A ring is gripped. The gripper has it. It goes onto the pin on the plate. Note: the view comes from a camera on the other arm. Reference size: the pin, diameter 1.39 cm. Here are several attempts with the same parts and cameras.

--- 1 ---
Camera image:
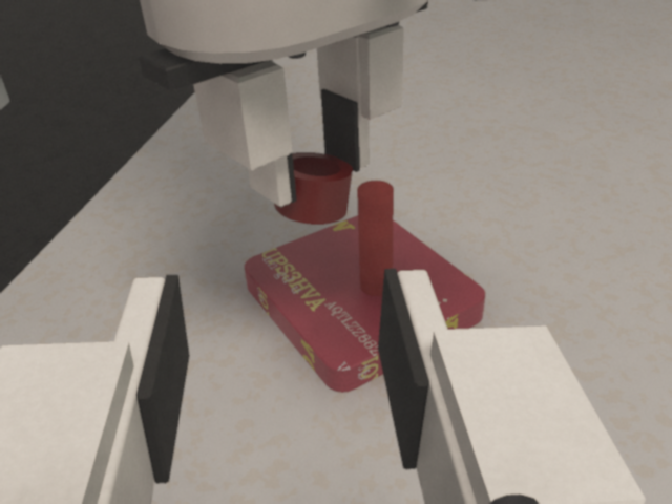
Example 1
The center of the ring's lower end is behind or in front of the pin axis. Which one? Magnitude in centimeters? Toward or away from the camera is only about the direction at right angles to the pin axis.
In front, 2.0 cm
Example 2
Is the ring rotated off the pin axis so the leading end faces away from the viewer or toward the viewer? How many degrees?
Toward, 7°
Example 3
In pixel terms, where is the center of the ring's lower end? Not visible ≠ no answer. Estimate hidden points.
(310, 207)
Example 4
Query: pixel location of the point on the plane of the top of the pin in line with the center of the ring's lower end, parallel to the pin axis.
(311, 221)

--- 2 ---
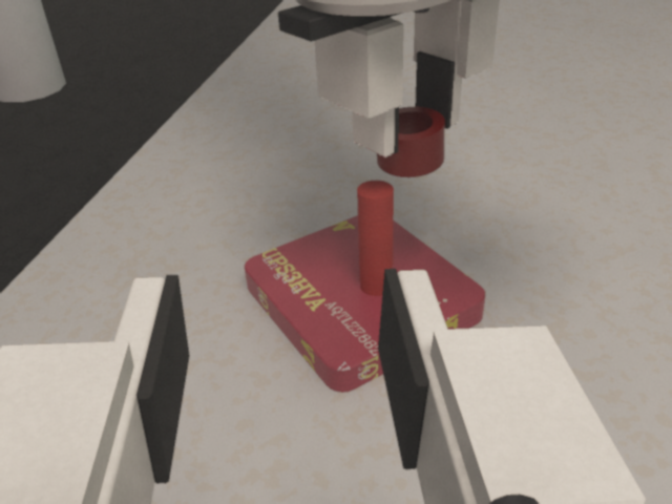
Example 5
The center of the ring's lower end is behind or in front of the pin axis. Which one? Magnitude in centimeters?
Behind, 0.9 cm
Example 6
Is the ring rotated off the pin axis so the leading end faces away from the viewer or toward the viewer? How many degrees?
Away, 3°
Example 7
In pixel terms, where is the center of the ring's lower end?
(410, 159)
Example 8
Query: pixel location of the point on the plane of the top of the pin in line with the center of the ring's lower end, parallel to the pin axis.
(410, 177)

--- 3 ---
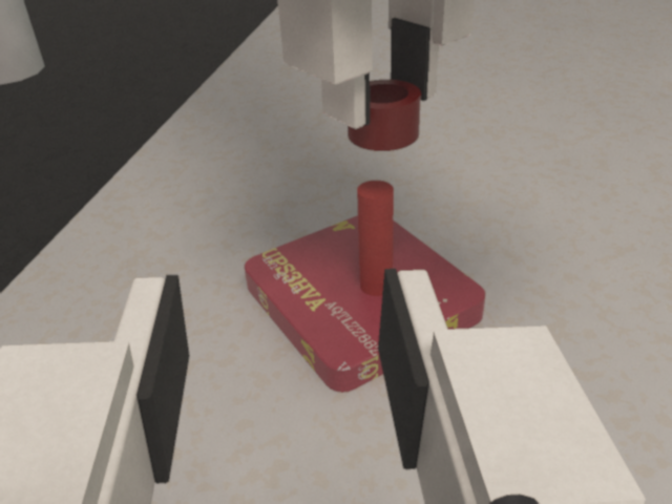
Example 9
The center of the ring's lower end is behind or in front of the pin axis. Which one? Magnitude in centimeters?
Behind, 0.1 cm
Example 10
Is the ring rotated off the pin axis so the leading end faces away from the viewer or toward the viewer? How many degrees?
0°
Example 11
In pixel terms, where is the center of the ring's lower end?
(383, 135)
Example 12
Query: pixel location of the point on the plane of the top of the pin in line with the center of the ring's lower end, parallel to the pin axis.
(383, 188)

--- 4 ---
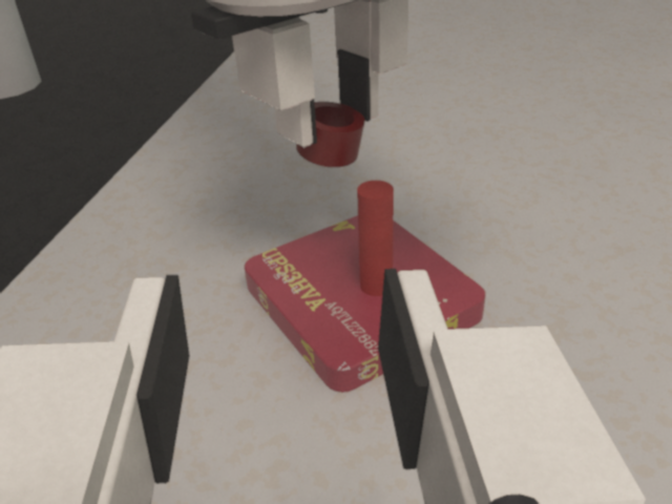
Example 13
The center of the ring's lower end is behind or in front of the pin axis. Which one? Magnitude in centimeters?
Behind, 2.4 cm
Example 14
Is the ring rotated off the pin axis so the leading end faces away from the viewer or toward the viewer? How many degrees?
Away, 2°
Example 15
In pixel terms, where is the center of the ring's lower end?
(327, 151)
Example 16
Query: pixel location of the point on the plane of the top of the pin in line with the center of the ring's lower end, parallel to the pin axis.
(327, 160)

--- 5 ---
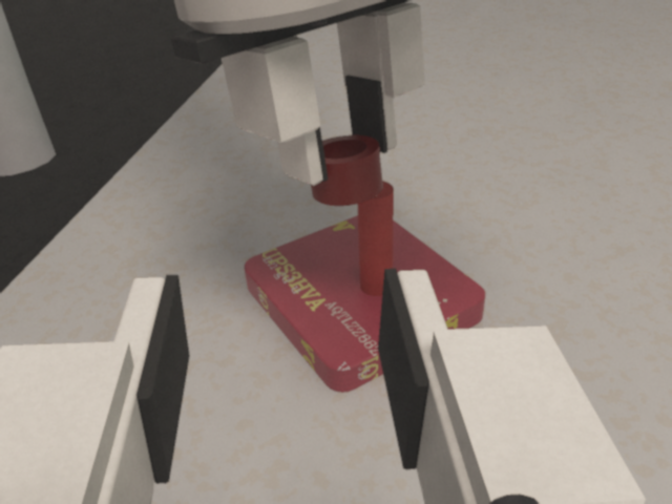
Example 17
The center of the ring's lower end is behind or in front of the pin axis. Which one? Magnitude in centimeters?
In front, 1.2 cm
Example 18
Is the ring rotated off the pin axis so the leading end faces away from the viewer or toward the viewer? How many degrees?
Toward, 6°
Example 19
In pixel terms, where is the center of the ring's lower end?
(347, 190)
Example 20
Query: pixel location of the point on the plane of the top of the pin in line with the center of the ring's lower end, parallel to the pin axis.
(348, 207)

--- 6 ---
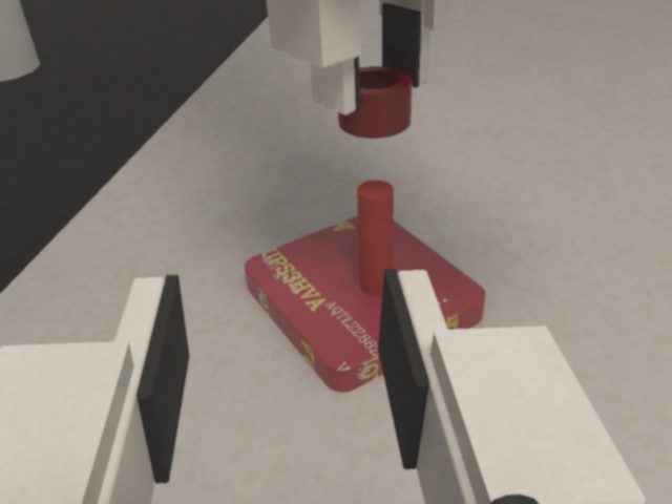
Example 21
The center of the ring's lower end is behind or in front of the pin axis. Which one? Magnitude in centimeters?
0.0 cm
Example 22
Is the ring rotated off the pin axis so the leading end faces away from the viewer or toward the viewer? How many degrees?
0°
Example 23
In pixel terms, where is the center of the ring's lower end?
(374, 122)
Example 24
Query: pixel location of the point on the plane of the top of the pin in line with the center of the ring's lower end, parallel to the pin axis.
(375, 189)

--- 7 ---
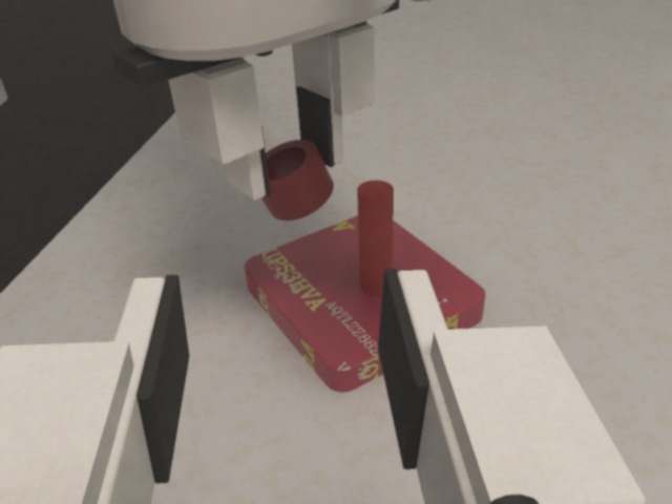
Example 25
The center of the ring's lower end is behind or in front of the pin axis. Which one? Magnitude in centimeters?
In front, 1.0 cm
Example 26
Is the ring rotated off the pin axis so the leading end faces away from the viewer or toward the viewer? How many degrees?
Away, 7°
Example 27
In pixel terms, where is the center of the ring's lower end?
(301, 196)
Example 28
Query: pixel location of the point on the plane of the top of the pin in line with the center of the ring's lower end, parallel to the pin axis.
(302, 207)

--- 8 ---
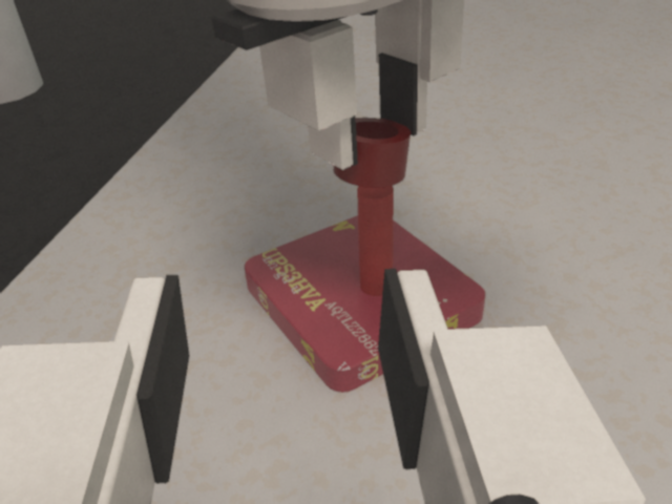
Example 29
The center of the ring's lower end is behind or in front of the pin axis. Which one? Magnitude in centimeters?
In front, 1.1 cm
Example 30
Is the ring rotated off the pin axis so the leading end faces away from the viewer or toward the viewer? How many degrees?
Toward, 6°
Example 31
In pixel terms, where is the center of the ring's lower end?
(369, 172)
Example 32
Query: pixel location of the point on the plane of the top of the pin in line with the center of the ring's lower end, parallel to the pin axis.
(369, 205)
